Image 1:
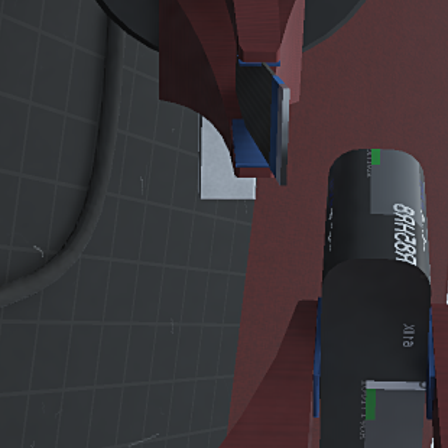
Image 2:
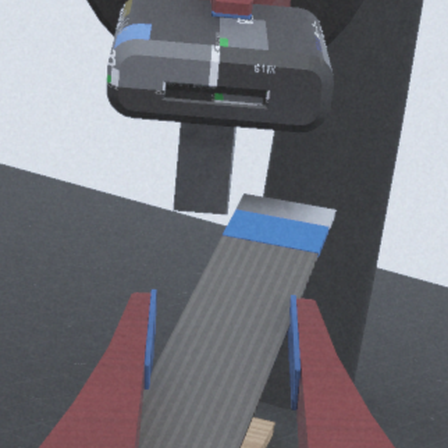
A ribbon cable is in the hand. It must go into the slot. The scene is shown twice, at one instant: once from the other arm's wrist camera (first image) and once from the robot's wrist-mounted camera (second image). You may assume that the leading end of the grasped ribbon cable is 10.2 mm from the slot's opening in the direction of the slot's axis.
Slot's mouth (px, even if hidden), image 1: (367, 254)
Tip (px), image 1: (284, 137)
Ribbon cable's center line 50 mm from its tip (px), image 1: (238, 73)
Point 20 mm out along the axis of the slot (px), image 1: (368, 175)
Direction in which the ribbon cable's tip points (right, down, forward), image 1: [0.21, 0.24, -0.95]
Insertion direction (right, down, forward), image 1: [0.00, 0.50, -0.87]
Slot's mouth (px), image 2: (215, 95)
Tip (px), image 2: (289, 204)
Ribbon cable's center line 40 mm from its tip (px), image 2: (199, 399)
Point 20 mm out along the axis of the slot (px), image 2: (215, 147)
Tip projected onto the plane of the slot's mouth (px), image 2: (285, 175)
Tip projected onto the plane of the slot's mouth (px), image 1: (280, 177)
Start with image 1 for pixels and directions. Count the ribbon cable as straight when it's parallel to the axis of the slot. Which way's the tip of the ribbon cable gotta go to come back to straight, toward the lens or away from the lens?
Away
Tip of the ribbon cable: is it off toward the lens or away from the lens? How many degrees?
Toward the lens, 17°
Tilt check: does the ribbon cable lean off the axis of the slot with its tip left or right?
Right
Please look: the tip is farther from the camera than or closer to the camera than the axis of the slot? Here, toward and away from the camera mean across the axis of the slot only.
Closer
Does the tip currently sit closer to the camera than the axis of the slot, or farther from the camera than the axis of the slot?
Closer
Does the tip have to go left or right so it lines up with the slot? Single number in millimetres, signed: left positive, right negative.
-12
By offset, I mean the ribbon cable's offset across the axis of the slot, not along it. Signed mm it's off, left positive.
12 mm
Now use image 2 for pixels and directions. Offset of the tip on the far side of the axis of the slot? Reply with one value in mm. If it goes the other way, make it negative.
13
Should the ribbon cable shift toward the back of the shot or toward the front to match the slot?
Toward the front
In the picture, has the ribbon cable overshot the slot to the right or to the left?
It has overshot to the right.
